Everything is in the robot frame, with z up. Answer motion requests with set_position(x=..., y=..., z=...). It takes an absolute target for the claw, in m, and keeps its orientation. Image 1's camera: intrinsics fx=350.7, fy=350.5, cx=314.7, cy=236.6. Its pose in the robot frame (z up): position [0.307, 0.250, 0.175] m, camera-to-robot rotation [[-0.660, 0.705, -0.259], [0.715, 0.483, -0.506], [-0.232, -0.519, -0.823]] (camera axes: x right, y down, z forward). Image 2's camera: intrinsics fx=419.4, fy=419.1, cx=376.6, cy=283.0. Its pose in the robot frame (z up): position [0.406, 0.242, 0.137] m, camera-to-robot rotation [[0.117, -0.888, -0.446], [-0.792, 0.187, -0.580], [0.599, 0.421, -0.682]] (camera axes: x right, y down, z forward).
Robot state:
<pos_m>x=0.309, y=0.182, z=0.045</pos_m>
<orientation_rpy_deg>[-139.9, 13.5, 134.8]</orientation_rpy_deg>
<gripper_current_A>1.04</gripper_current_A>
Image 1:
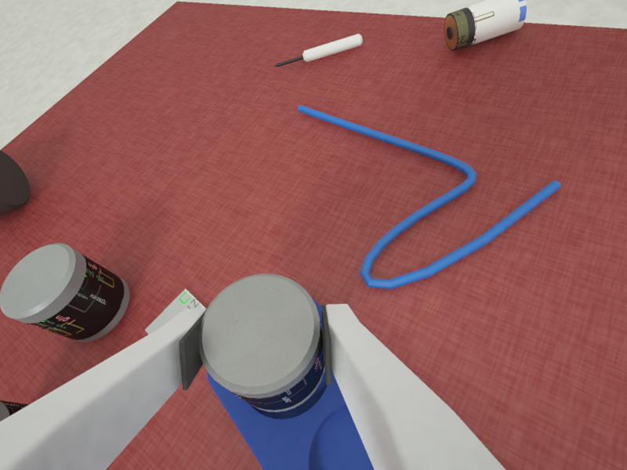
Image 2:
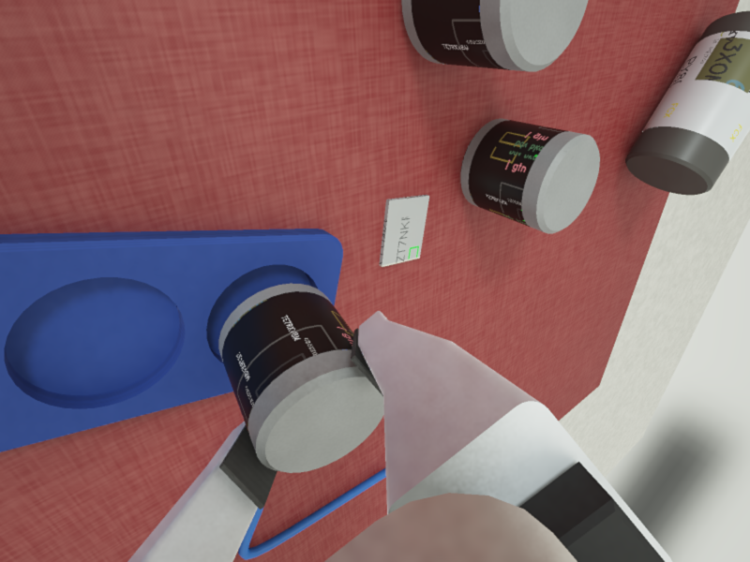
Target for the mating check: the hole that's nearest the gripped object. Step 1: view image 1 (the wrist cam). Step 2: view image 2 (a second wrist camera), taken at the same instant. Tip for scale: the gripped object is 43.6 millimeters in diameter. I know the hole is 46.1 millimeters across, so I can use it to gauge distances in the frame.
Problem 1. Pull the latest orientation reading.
[-139.9, 13.5, 134.8]

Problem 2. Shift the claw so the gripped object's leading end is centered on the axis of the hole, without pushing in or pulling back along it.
set_position(x=0.309, y=0.183, z=0.045)
